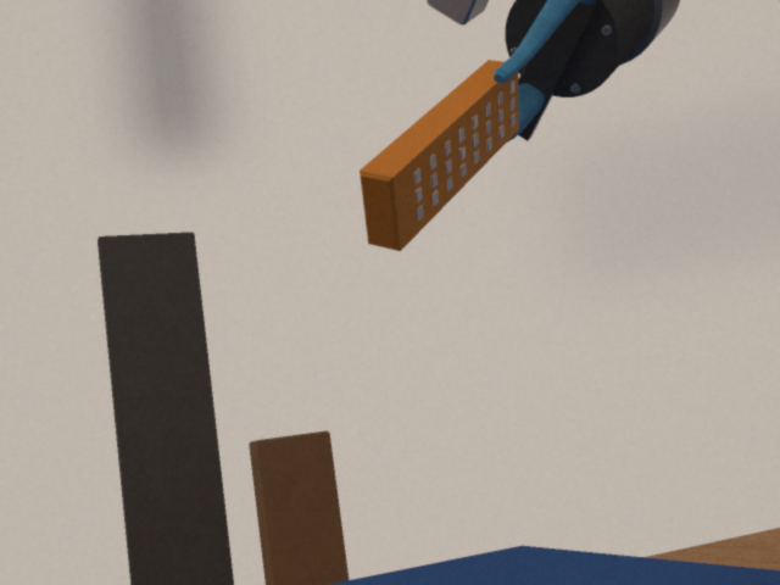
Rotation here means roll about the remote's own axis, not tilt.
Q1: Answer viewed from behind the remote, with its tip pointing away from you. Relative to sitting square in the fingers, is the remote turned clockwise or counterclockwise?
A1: Clockwise
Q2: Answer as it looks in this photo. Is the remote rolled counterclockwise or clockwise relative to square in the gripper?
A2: Counterclockwise
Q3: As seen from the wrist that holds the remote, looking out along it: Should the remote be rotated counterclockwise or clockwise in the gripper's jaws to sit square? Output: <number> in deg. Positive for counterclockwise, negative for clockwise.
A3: 25
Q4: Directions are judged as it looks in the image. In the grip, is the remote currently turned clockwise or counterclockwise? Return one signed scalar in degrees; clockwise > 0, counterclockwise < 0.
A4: -25
